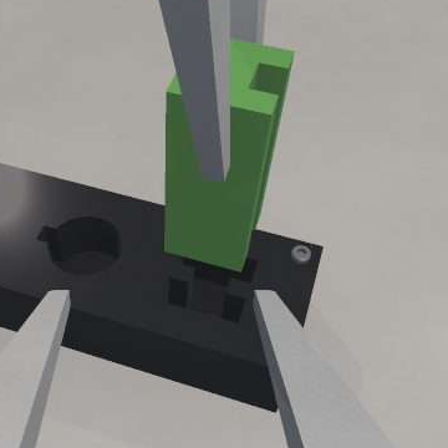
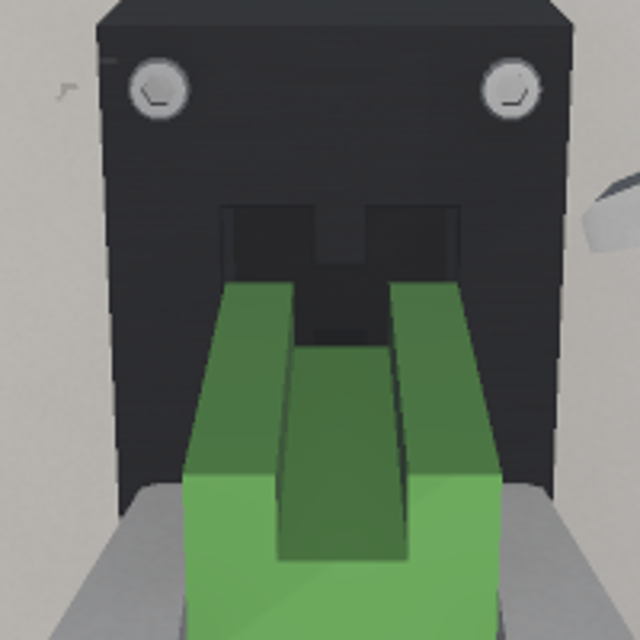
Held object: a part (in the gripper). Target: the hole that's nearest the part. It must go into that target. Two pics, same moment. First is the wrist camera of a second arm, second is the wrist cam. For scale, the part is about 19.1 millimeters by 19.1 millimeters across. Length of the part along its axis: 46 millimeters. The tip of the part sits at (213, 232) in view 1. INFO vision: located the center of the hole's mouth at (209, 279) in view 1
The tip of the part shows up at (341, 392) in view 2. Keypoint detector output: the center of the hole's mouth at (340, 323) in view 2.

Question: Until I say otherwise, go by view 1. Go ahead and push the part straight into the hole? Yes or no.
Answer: Yes. It's lined up and straight, so slide it straight in.
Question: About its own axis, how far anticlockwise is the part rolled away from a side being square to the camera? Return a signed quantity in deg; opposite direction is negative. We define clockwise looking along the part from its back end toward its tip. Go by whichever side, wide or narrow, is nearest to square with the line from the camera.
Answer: -11
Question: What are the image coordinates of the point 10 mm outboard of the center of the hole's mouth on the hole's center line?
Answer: (212, 257)
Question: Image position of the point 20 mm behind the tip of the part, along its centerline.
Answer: (220, 173)
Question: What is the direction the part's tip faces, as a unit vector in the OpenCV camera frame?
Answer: [0.00, 0.55, 0.83]
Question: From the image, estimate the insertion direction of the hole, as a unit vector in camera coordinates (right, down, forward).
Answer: [0.00, 0.55, 0.83]
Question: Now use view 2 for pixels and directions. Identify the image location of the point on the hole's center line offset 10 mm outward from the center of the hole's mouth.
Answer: (339, 353)
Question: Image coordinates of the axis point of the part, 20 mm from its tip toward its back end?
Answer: (341, 475)
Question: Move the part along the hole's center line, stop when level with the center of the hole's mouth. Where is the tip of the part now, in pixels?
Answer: (341, 327)
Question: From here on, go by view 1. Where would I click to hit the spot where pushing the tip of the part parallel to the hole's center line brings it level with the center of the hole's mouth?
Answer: (207, 279)
